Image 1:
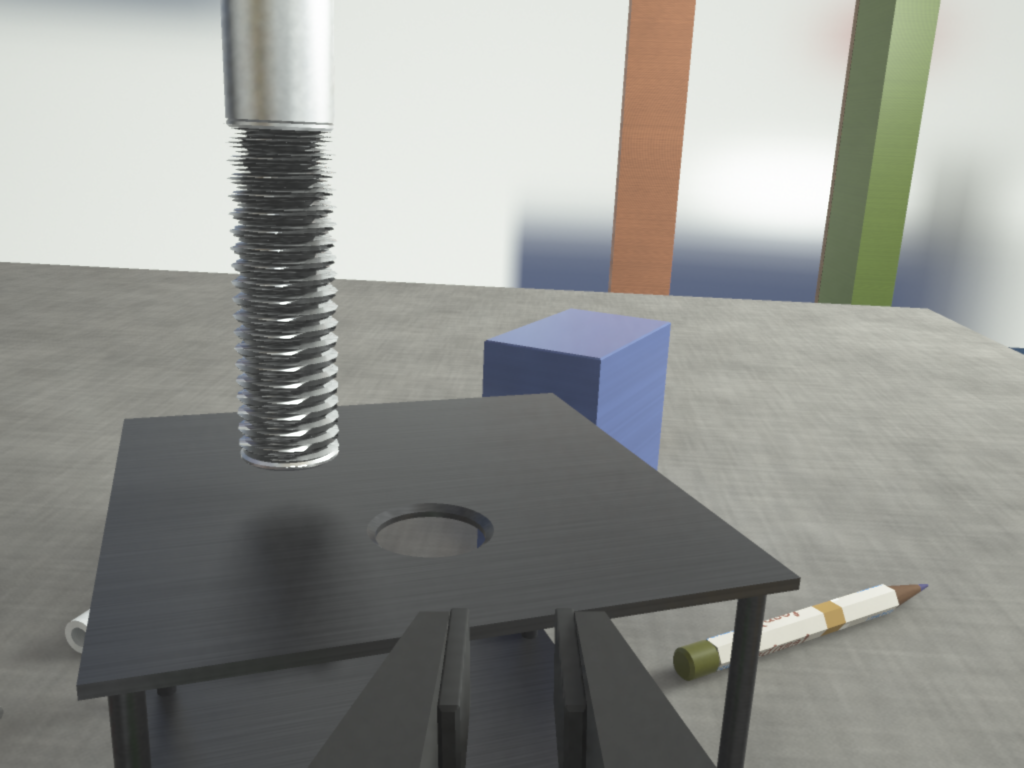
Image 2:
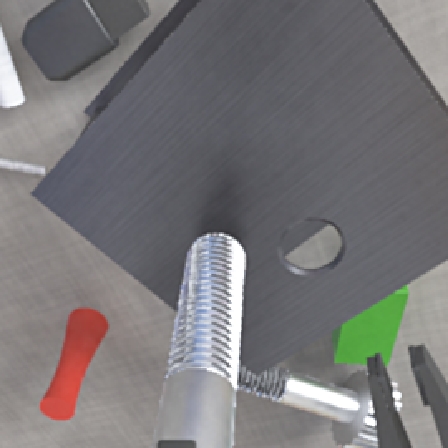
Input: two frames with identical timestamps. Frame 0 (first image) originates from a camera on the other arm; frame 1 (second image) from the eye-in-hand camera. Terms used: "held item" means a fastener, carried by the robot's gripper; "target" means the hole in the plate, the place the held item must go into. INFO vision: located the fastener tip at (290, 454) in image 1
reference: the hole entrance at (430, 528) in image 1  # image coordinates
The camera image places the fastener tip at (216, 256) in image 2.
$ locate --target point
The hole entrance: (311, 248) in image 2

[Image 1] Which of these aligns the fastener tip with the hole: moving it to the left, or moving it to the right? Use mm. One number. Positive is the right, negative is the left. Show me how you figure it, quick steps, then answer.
Leading end at (290, 454), hole at (430, 528)
Gap along the axis ≈ 8.4 mm
Pushed straight in, it lands at (291, 493)
Its miss has a component of 139.3 px to the left
Scale that way ≈ 5.13 px/mm
Offset = 139.3 / 5.13 = 27.2 mm
=> 27.2
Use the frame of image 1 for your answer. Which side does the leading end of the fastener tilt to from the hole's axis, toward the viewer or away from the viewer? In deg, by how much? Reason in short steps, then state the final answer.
If it were straight, the fastener would be seen about 70° from end-on
It's seen about 70° from end-on
Its tail end leans 70 - 70 = 0°
=> 0°
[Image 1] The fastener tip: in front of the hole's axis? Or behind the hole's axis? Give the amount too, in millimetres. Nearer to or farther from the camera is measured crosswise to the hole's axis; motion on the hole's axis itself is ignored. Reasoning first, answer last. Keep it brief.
Image 1: leading end at (290, 454), hole at (430, 528)
Image 2: leading end at (216, 256), hole at (311, 248)
Let g be the gap along the axis, d the offset away from image 1's camera, and s the offset to the right in image 1
s ≈ -27.1 mm
In image 1 it looks 14.6 mm out along the axis: 0.91 g + 0.42 d + 0.04 s = 14.6
In image 2 it looks -0.9 mm out along the axis: 0.54 g - 0.77 d - 0.34 s = -0.9
Solving: g = 8.4 mm, d = 19.1 mm
=> 19.1 mm behind
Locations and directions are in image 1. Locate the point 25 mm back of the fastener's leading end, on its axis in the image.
(286, 334)
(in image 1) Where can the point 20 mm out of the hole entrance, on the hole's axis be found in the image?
(432, 428)
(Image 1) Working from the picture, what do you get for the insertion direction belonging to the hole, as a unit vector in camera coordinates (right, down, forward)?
[-0.04, 0.96, 0.28]
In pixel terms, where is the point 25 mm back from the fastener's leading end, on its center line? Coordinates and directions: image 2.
(211, 301)
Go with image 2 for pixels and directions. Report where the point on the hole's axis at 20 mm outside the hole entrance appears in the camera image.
(314, 281)
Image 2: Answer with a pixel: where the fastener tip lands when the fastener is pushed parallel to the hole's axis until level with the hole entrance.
(218, 243)
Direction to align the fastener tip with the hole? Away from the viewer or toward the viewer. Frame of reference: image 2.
away
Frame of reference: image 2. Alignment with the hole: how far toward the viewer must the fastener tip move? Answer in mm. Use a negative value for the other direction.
-1.7
